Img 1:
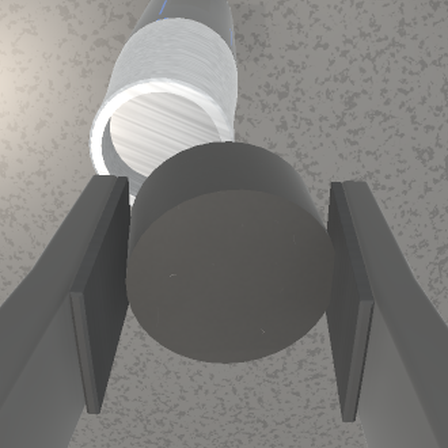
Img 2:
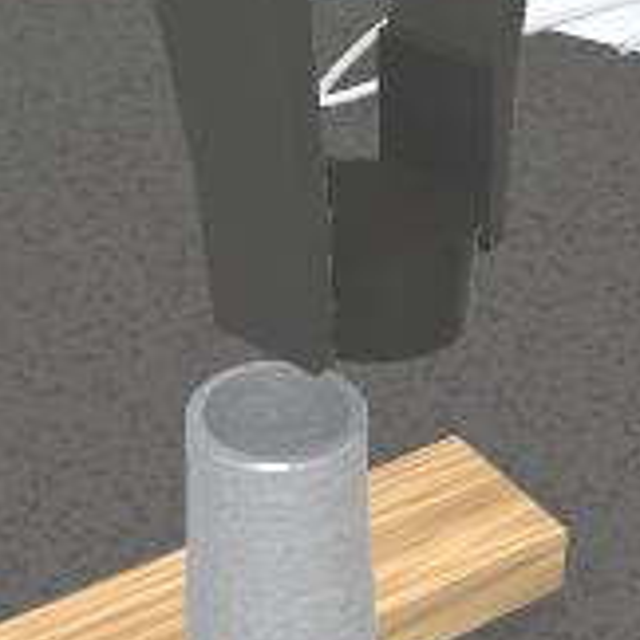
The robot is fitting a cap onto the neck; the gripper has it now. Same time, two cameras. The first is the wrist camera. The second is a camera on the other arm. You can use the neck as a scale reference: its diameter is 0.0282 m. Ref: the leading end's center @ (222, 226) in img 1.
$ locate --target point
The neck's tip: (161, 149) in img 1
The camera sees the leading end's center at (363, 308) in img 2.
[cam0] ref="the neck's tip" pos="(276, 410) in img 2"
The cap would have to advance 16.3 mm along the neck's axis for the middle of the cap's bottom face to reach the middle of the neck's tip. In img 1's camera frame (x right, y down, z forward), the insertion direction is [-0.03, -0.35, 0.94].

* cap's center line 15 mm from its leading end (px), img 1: (231, 274)
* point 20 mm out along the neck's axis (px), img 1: (151, 197)
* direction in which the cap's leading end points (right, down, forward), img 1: [-0.11, -0.36, 0.92]
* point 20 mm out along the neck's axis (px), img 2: (274, 302)
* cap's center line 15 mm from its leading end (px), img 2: (370, 221)
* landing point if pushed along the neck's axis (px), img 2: (362, 395)
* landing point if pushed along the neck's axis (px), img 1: (222, 185)

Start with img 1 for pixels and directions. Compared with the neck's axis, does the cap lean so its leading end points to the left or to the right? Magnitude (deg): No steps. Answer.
left, 4.7 deg

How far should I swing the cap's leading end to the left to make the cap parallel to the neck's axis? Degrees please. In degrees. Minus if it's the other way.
-4.7

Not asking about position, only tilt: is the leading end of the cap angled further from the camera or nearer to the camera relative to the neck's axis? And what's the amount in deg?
nearer, 0.4 deg

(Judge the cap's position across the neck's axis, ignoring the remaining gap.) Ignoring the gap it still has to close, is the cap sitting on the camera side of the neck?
No

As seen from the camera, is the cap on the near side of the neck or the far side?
far
